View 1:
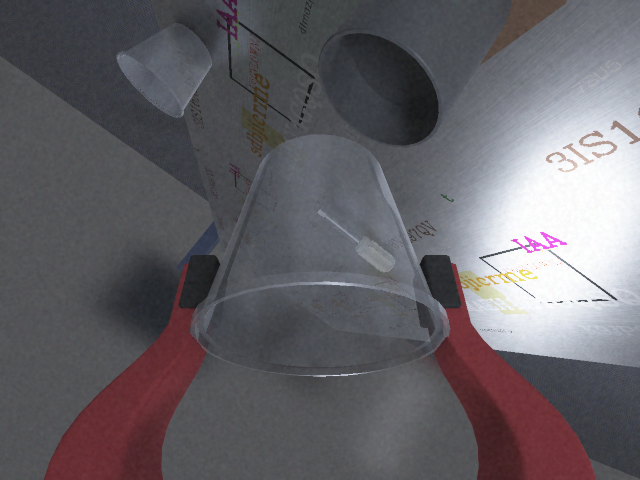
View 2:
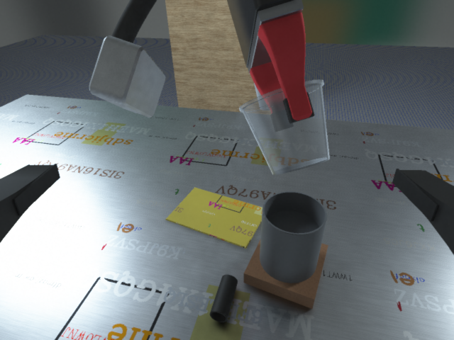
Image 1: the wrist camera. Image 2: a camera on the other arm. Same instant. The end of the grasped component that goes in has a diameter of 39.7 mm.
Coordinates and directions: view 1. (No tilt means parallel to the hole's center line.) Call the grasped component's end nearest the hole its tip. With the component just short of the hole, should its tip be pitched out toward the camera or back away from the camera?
Out toward the camera
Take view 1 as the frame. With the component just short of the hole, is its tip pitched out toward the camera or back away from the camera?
Back away from the camera
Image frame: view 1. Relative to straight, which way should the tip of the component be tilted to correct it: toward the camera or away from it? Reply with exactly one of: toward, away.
toward
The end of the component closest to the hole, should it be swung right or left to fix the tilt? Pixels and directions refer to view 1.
It should be swung right.
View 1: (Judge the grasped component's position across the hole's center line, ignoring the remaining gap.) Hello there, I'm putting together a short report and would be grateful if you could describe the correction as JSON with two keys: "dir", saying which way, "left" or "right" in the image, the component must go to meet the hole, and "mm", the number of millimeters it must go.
{"dir": "left", "mm": 2.3}
